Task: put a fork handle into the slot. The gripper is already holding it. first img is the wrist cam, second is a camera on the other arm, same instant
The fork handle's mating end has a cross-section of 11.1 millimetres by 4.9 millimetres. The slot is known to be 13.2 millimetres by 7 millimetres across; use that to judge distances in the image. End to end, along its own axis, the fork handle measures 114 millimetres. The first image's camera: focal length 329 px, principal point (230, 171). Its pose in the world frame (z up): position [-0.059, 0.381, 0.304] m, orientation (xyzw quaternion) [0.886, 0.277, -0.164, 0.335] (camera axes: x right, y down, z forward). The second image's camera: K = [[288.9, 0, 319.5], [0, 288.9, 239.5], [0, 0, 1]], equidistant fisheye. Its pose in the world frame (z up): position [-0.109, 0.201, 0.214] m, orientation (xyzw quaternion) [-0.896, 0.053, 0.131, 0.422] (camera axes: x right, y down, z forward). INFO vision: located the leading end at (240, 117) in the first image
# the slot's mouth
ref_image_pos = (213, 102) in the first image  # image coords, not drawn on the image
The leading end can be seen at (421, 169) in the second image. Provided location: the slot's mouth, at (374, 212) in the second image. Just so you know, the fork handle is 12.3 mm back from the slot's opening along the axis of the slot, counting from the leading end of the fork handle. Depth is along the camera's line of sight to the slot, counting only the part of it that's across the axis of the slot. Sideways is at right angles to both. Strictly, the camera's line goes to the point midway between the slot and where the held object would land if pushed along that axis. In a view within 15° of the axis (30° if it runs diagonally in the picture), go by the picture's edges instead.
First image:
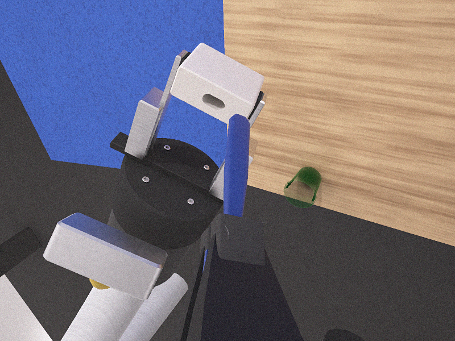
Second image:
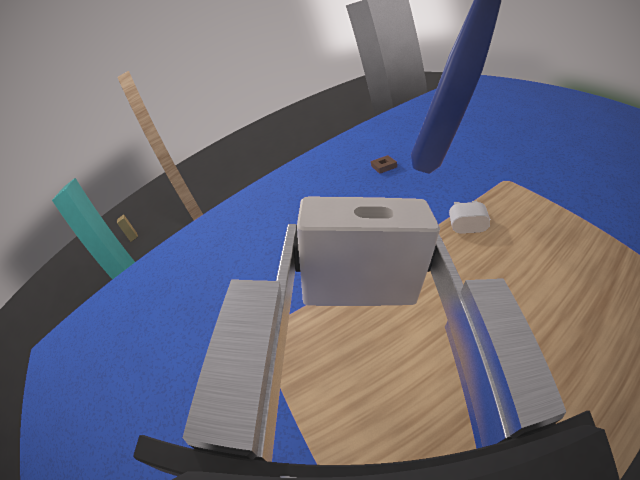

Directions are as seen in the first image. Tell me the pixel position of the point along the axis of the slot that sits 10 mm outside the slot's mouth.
(208, 111)
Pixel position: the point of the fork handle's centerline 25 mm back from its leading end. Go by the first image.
(237, 152)
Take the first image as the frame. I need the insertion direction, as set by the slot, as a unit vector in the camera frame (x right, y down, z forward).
[0.24, -0.63, 0.74]
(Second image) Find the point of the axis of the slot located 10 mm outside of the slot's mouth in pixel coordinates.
(377, 184)
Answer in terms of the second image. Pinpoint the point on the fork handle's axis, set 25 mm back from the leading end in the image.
(450, 101)
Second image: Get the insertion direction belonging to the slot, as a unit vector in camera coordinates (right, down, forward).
[0.01, 0.78, 0.62]
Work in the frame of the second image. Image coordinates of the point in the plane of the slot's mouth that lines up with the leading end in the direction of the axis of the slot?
(415, 201)
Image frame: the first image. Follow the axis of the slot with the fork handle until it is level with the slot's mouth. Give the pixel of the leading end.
(244, 105)
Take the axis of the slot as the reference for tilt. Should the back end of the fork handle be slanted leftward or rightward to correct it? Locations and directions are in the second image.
It should be slanted leftward.
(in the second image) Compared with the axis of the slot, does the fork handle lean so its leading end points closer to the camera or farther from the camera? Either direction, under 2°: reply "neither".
neither
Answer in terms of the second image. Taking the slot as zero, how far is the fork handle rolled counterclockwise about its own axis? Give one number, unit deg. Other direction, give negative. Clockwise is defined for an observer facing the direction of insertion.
0
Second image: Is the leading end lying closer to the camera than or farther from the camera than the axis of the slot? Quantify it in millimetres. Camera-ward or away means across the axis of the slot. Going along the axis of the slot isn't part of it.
12 mm farther
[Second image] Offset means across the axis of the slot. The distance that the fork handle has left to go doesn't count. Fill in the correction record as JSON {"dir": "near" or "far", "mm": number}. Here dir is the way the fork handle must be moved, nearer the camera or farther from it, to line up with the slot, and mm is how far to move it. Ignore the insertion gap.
{"dir": "near", "mm": 12}
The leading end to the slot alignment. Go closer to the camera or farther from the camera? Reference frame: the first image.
farther
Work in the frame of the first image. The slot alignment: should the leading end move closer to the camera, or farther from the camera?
farther
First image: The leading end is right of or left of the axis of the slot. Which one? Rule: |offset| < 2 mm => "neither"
right
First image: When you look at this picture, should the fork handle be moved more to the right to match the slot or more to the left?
left
